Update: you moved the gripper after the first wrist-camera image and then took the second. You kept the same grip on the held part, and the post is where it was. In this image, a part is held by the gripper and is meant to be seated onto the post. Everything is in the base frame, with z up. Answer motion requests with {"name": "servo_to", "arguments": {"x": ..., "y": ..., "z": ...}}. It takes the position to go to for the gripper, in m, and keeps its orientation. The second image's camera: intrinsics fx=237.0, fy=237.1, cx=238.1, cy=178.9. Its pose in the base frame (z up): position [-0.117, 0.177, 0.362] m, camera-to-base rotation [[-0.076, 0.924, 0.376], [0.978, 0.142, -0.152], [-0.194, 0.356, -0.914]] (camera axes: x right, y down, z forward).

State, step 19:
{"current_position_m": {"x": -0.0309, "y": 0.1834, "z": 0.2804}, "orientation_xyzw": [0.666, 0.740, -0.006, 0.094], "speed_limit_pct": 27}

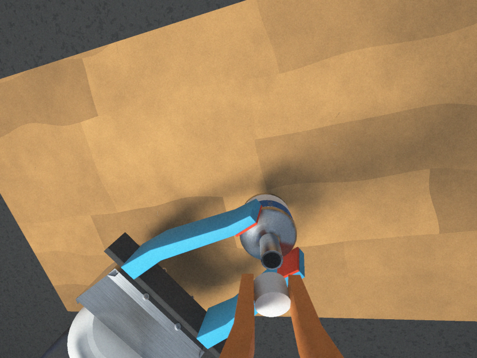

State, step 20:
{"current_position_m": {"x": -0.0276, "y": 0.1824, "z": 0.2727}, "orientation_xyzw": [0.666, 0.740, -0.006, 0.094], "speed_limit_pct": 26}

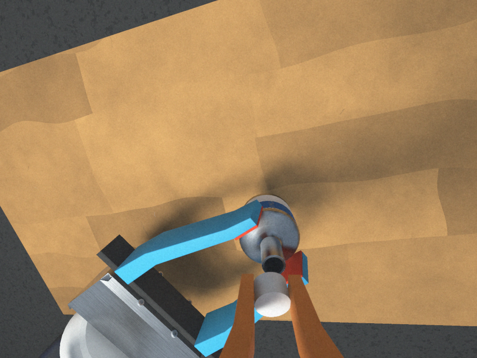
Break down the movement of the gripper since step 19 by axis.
{"x": 0.0033, "y": -0.0010, "z": -0.0077}
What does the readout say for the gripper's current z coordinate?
0.2727
